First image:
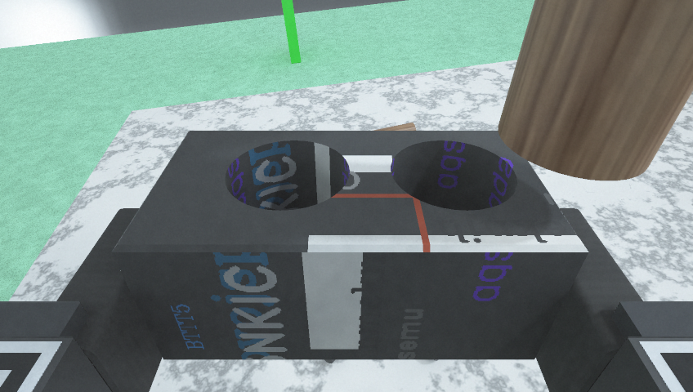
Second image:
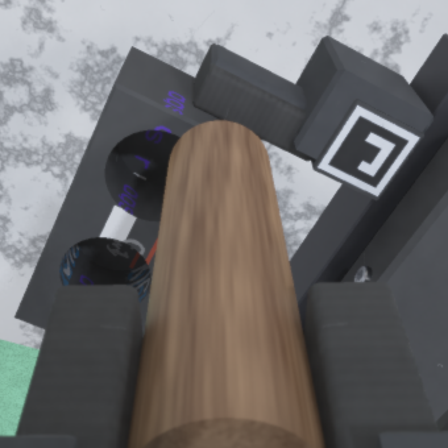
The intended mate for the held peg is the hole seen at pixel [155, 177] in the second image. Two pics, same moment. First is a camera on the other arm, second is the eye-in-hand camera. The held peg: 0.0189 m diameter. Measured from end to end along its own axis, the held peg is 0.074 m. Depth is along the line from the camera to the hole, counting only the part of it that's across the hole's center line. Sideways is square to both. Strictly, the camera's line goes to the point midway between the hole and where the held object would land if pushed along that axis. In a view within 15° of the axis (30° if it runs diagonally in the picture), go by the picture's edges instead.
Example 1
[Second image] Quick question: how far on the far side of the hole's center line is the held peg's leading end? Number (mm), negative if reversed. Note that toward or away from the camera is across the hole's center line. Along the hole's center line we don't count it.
-8.9
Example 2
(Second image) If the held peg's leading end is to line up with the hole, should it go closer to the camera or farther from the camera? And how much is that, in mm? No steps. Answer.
8.9 mm farther
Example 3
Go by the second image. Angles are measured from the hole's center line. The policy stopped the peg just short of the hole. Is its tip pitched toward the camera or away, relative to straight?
Its tip is pitched away from the camera.
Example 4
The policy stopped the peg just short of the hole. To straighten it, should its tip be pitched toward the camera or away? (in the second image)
Its tip should be pitched toward the camera.
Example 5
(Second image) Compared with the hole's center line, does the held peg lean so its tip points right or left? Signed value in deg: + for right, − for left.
-1.0
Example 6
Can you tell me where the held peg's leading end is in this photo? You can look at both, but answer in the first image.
(569, 140)
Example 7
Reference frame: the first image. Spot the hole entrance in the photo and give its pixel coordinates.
(452, 171)
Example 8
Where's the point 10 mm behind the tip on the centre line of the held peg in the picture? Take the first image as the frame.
(600, 68)
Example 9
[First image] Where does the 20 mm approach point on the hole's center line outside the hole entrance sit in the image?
(475, 52)
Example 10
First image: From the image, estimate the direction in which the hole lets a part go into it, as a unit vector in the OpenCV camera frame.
[0.00, 0.80, 0.60]
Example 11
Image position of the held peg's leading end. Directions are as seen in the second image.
(219, 169)
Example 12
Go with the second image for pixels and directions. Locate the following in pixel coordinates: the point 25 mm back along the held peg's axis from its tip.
(220, 234)
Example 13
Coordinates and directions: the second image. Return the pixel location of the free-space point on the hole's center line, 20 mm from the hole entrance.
(144, 225)
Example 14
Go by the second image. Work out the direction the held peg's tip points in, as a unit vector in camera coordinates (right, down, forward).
[0.00, -0.51, 0.86]
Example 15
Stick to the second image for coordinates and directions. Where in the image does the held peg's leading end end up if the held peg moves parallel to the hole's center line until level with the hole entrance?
(220, 146)
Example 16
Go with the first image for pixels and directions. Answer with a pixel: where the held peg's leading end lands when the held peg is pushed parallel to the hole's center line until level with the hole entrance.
(545, 203)
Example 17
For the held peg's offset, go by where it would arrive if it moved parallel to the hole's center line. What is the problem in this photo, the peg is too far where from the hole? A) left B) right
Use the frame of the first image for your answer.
B
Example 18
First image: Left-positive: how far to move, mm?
14.9 mm
